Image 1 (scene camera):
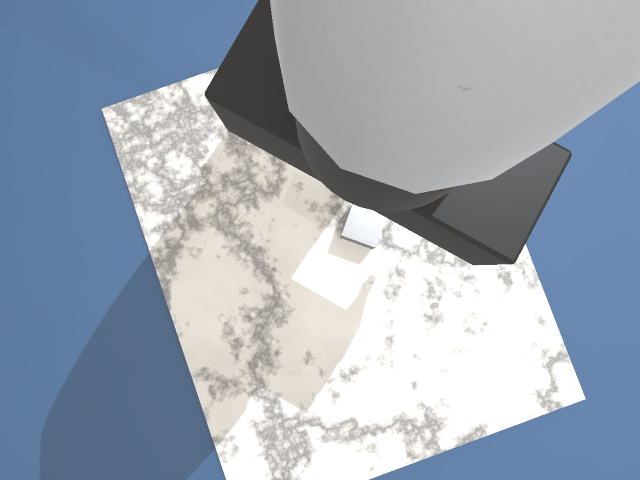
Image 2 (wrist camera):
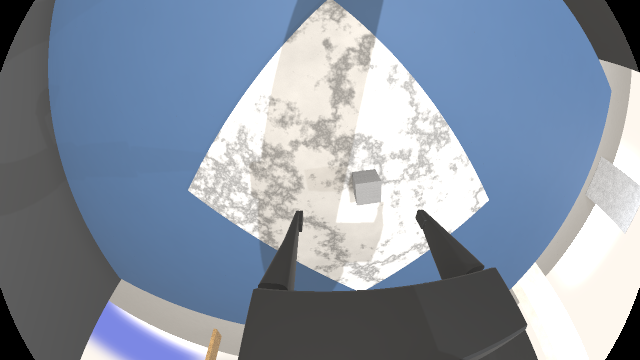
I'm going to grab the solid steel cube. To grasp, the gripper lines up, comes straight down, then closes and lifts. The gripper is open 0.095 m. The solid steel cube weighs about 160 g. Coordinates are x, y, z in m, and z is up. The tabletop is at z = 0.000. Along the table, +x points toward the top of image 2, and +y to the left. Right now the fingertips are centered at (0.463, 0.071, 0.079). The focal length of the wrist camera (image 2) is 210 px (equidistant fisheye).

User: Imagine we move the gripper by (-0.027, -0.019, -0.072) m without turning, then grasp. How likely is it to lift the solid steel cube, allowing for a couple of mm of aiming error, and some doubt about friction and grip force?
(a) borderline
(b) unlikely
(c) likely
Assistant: c

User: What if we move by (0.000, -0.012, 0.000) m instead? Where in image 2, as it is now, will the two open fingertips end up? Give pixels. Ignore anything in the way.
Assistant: (317, 215) and (427, 212)

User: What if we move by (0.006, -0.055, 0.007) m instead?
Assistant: (375, 213) and (471, 209)

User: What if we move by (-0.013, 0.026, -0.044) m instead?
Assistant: (281, 197) and (374, 198)

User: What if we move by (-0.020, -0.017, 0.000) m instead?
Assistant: (324, 233) and (426, 229)
